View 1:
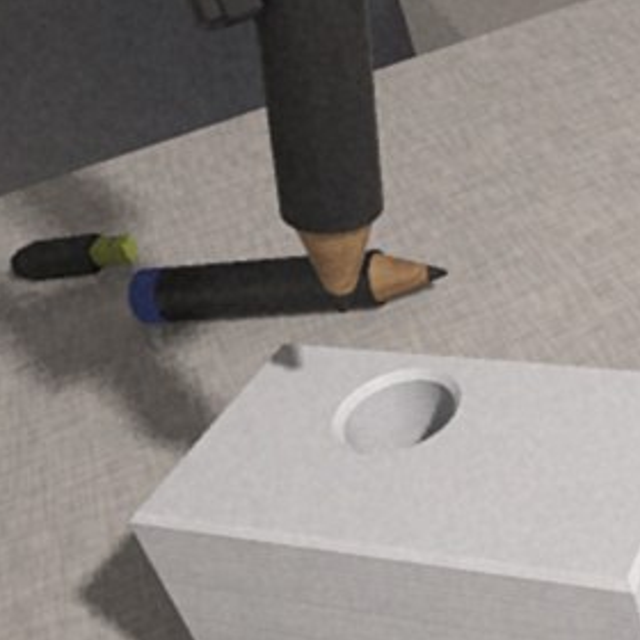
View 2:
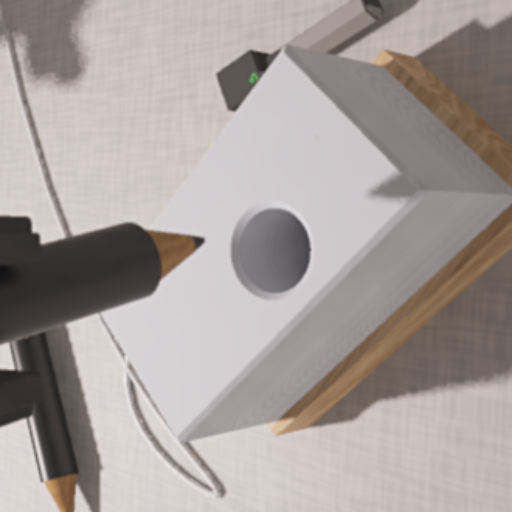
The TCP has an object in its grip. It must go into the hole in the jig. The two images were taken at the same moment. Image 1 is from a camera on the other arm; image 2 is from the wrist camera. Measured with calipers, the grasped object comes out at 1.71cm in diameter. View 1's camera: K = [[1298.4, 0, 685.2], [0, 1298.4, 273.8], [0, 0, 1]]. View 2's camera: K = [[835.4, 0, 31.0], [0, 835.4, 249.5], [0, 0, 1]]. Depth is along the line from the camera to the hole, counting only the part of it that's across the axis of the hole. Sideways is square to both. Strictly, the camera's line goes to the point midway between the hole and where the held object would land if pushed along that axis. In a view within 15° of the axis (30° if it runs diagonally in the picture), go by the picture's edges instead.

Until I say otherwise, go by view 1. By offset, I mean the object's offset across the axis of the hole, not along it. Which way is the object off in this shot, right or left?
It's off to the left.
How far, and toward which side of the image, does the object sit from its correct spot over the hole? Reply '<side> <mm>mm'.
left 2.7mm
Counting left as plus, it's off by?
2.7 mm
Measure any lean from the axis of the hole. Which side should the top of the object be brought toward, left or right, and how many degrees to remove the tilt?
Left, 12°
